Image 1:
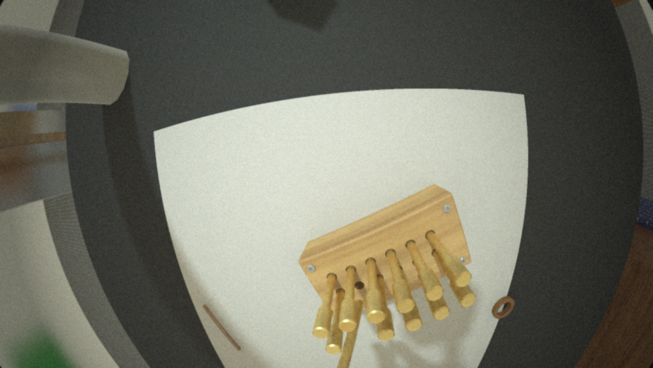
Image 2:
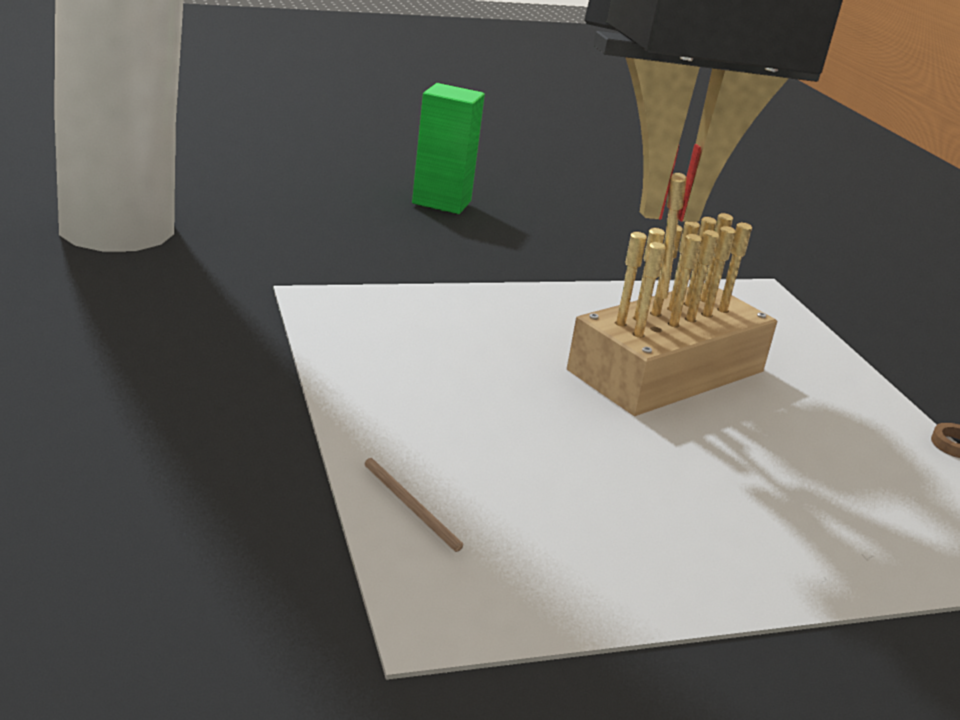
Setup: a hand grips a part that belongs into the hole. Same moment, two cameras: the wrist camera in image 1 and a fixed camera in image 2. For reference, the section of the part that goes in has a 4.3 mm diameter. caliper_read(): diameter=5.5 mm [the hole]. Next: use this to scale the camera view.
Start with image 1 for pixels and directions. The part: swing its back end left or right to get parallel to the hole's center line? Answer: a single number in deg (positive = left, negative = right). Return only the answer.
-9

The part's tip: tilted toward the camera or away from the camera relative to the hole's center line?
toward

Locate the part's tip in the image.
(359, 302)

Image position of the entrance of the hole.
(359, 285)

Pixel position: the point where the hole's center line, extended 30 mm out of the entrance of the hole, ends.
(359, 323)

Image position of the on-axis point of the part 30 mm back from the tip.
(346, 354)

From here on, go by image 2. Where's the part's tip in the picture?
(662, 296)

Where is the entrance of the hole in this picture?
(656, 329)

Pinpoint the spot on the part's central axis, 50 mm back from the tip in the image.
(675, 196)

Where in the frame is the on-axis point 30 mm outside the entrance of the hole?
(670, 267)

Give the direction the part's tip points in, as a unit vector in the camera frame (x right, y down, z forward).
[0.00, 0.77, 0.64]

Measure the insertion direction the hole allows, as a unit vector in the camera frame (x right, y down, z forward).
[-0.12, 0.87, 0.48]

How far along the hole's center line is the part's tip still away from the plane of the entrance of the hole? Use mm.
15.9 mm

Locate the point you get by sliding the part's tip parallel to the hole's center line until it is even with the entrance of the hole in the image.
(655, 328)

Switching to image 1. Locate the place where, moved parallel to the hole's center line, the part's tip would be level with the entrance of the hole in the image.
(359, 284)
